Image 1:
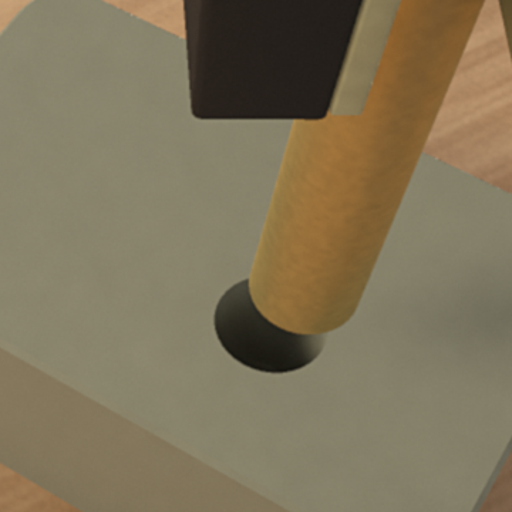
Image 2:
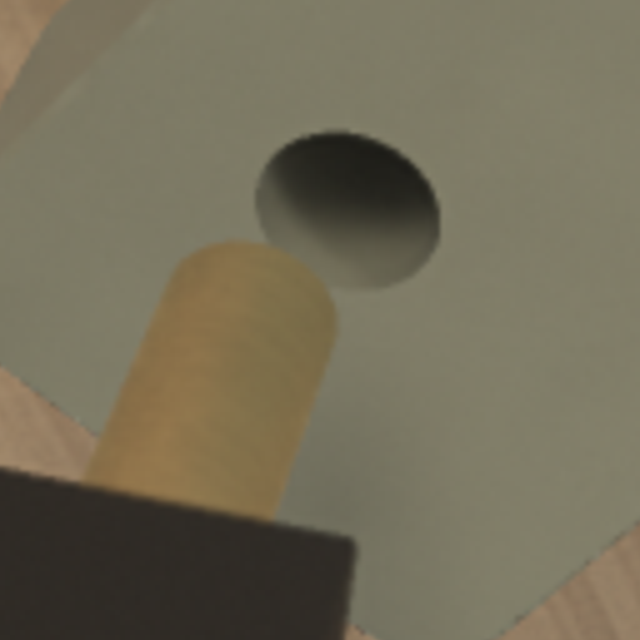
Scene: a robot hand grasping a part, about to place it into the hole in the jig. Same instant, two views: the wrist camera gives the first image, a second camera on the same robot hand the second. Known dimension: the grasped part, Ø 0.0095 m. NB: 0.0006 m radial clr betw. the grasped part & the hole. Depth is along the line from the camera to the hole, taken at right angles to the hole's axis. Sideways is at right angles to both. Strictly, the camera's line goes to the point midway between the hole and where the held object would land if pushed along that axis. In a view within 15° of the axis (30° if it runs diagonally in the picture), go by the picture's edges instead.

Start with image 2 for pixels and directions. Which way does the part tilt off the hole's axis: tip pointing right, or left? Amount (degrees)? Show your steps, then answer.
Tip at (253,309)
10 mm back along its center line: (214,409)
If it were straight, that would be at (214,409)
The difference has a component of 0.0 px right
At about 19.7 px/mm, that's 0.0 / 19.7 = 0.0 mm
Its back end leans asin(0.0 / 10) = 0° that way
Final answer: 0°
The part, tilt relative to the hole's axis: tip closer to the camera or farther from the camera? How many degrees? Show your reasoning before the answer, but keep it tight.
Tip at (253,309)
10 mm back along its center line: (214,409)
If it were straight, that would be at (214,409)
The difference has a component of 0.0 px farther from the camera
At about 15.08 px/mm, that's 0.0 / 15.08 = 0.0 mm
Its back end leans asin(0.0 / 10) = 0° that way
Final answer: 0°
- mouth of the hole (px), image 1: (270,323)
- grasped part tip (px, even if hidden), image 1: (303,290)
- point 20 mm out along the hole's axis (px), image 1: (312,196)
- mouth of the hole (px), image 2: (348,212)
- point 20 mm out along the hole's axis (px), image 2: (279,402)
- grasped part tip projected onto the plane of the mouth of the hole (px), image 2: (292,210)
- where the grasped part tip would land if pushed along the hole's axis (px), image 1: (281,353)
